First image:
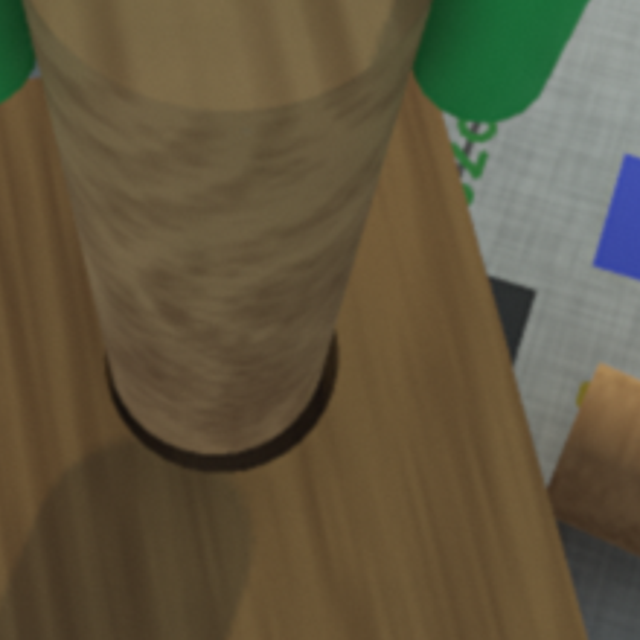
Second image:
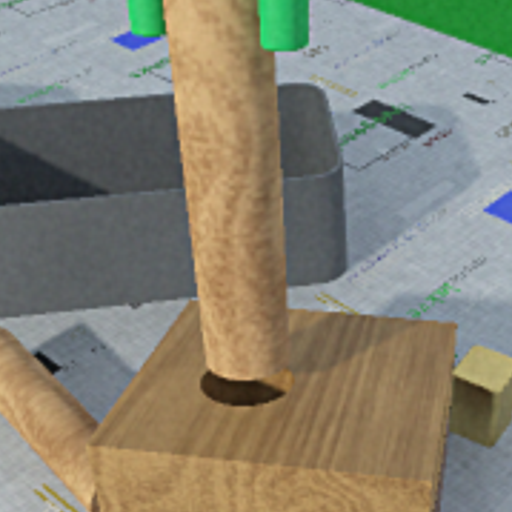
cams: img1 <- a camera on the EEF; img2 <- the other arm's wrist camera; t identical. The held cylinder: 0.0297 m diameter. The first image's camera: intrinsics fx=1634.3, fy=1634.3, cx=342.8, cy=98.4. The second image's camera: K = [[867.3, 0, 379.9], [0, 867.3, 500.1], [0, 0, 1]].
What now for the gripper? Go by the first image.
It's lined up and straight, so push it straight in.
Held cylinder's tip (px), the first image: [217, 345]
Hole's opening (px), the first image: [222, 354]
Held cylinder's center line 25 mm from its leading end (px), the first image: [218, 297]
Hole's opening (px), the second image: [247, 381]
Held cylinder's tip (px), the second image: [248, 358]
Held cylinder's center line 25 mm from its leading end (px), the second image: [242, 292]
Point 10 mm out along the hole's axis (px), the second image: [245, 356]
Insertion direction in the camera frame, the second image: [-0.02, 0.78, 0.62]
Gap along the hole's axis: 0.009 m
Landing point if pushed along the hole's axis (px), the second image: [250, 380]
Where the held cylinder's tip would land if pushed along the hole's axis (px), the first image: [216, 360]
